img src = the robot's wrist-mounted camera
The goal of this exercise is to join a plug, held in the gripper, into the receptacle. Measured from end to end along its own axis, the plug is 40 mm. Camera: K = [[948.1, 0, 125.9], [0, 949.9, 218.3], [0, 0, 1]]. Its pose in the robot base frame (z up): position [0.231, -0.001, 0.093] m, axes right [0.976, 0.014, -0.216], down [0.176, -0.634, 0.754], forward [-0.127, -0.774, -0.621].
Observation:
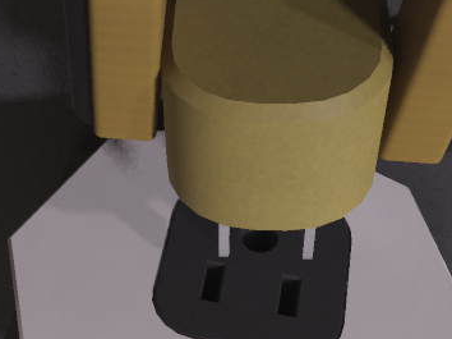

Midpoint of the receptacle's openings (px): (254, 263)
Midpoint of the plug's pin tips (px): (265, 218)
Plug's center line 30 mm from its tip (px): (272, 74)
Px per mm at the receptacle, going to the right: 6.0
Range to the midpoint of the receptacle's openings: 16.1 cm
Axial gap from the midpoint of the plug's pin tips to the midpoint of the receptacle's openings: 11.2 mm
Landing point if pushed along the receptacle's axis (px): (256, 260)

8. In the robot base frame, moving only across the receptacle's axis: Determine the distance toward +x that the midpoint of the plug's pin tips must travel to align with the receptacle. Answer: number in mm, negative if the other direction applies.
-0.3

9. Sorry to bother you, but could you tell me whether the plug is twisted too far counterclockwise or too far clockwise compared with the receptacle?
Counterclockwise

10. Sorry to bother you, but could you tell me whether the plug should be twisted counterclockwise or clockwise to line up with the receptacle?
Clockwise

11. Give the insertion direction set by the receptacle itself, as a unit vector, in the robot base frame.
[0.00, -1.00, 0.00]

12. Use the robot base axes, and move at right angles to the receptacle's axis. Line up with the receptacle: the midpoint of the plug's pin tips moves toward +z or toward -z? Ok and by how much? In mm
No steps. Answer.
+z, 0.7 mm

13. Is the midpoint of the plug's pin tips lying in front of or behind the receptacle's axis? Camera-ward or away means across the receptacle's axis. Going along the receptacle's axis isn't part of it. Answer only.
Behind

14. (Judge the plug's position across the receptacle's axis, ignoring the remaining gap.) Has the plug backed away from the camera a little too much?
Yes

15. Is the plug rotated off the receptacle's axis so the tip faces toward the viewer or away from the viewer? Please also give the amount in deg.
Toward, 0.1°

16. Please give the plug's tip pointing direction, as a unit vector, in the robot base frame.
[0.10, -1.00, 0.00]

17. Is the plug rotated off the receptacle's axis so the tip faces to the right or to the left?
Right
